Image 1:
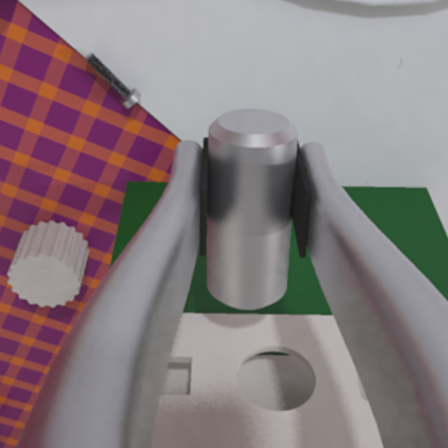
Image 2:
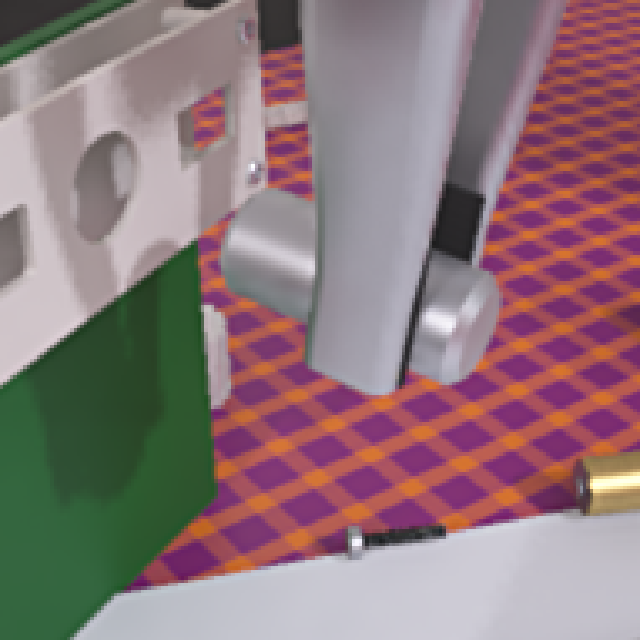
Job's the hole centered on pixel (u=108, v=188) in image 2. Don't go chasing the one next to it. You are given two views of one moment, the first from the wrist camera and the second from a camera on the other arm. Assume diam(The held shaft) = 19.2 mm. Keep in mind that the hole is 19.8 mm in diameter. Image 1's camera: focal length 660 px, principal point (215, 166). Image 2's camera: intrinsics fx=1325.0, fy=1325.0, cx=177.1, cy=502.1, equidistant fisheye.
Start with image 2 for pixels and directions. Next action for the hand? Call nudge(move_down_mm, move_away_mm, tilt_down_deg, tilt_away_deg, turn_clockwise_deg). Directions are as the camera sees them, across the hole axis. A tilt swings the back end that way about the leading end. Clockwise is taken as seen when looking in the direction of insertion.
nudge(-3.0, -11.1, -8, -5, 0)
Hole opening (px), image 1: (276, 376)
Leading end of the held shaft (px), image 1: (246, 290)
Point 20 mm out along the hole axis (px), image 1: (281, 321)
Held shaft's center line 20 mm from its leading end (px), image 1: (249, 218)
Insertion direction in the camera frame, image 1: [-0.01, 0.83, 0.56]
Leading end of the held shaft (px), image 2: (244, 236)
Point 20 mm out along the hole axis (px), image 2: (206, 209)
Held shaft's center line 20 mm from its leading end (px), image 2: (348, 279)
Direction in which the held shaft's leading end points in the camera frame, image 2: [-0.82, -0.42, 0.38]
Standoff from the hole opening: 21.7 mm
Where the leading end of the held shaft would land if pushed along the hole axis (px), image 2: (140, 212)
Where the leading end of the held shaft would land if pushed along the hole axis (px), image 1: (243, 350)
